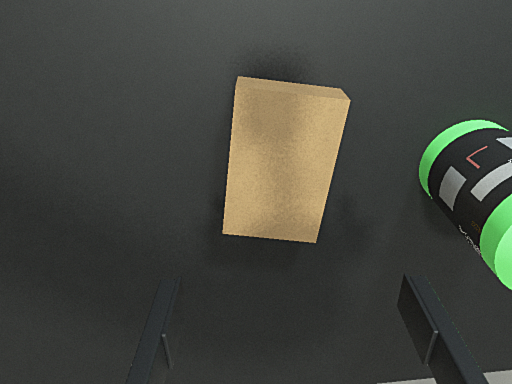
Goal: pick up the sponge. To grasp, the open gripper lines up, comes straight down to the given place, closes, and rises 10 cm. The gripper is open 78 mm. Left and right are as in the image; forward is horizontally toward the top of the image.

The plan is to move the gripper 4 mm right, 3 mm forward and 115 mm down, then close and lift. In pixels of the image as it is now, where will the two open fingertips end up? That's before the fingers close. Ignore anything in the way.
(222, 158) and (345, 155)

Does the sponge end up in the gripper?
Yes

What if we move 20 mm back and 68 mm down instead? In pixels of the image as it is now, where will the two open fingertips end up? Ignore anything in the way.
(209, 229) and (351, 227)

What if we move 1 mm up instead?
(183, 294) and (400, 291)
